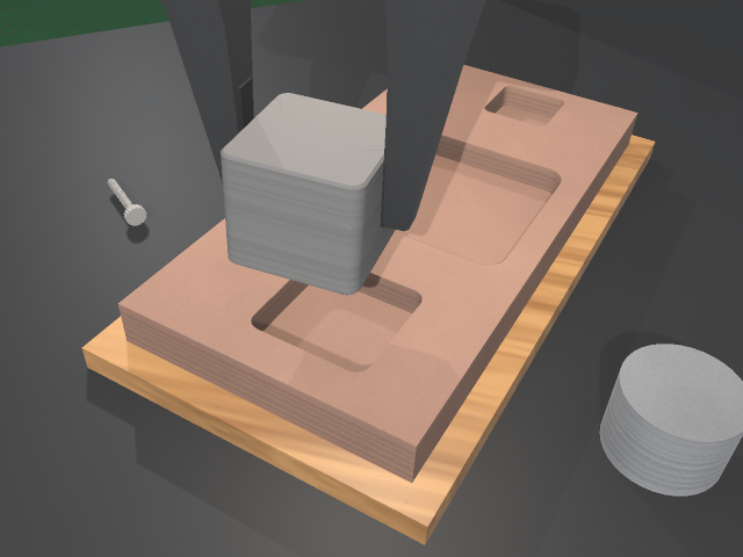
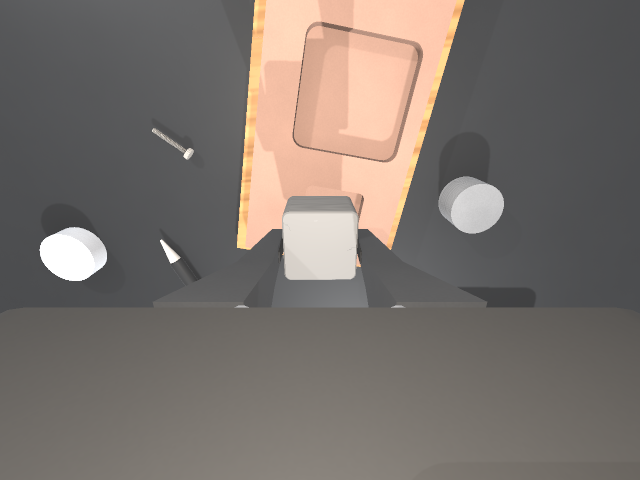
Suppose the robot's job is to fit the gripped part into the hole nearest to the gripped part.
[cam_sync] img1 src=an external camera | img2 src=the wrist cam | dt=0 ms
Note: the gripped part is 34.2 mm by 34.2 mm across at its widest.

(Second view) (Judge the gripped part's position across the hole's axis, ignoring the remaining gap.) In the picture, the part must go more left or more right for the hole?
More right

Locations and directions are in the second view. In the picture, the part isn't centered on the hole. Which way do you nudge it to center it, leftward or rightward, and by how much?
Rightward, 6.9 mm

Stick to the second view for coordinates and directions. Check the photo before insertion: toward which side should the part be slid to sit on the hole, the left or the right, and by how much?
The right, 6.9 mm

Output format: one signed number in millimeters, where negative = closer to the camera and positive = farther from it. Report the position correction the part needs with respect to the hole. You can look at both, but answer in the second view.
2.0

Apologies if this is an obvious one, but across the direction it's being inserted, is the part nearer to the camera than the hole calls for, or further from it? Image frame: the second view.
nearer

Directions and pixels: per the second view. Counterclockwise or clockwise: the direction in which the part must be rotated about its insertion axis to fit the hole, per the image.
clockwise
